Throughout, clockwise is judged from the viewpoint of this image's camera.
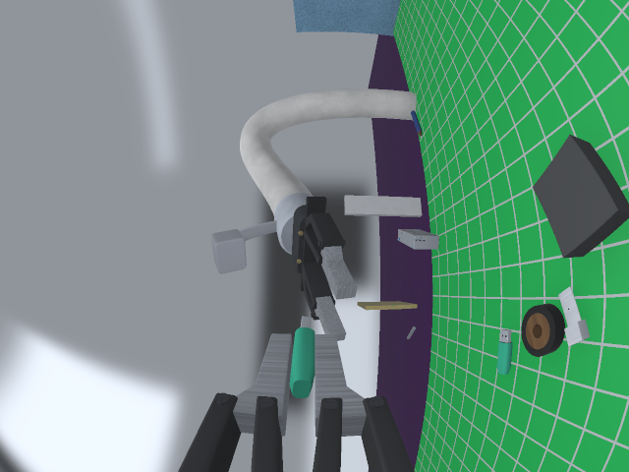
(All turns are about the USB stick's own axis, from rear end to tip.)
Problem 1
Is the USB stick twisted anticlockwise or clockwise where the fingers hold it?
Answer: clockwise
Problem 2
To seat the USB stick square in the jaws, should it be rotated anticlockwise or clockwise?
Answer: anticlockwise
